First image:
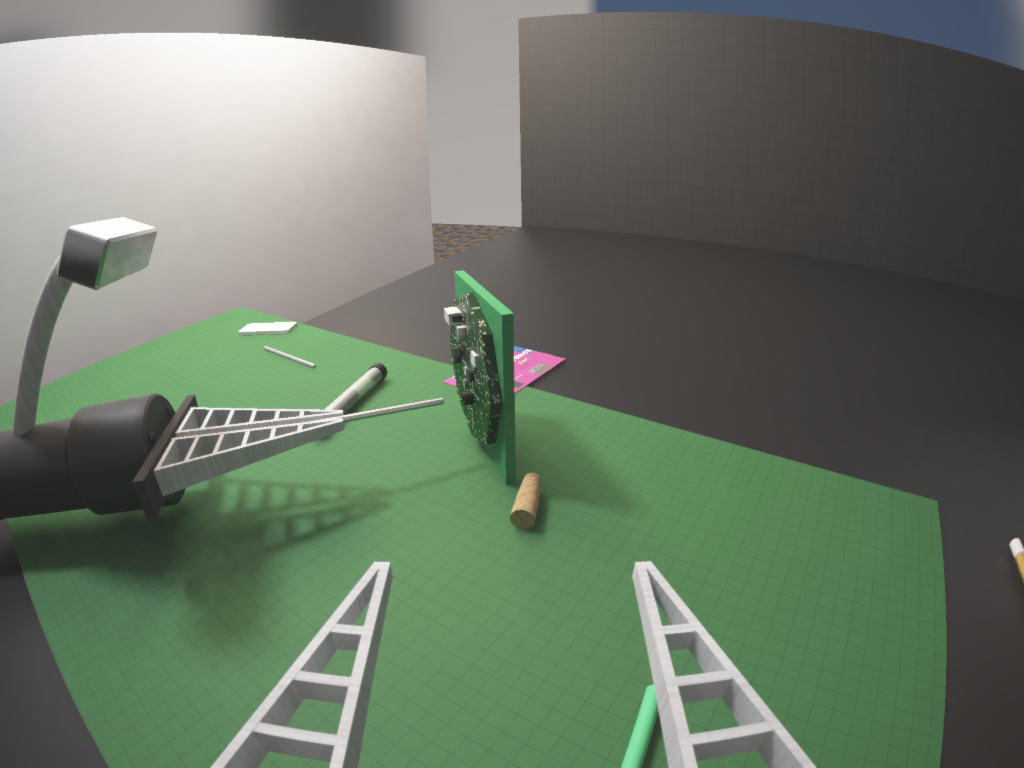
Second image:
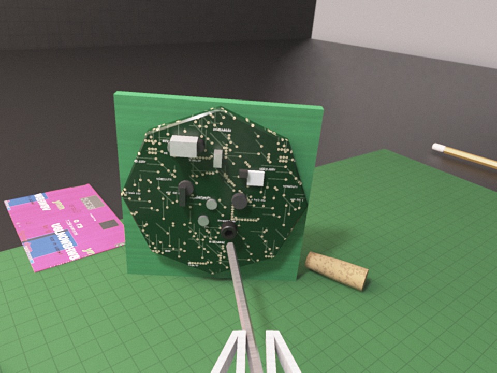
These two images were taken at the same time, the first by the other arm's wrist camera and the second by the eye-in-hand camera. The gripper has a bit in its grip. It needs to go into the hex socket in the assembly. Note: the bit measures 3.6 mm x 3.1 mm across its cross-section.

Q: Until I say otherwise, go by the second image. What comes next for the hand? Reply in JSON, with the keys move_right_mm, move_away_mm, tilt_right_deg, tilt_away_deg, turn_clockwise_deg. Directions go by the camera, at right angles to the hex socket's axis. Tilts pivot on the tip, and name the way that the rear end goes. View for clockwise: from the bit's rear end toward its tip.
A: {"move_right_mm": -0.8, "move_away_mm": 1.3, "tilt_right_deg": -7, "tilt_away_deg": 3, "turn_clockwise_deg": 5}
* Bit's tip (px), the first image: x=443, y=401
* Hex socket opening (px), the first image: x=463, y=399
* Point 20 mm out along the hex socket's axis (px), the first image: x=427, y=405
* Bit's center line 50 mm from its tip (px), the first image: x=352, y=417
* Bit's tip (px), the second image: x=230, y=245
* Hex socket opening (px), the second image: x=228, y=233
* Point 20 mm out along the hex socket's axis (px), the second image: x=227, y=259
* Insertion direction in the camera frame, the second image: [-0.03, -0.45, 0.89]
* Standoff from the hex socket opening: 1.13 cm
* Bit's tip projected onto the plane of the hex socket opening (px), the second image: x=230, y=231
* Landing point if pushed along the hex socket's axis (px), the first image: x=463, y=397
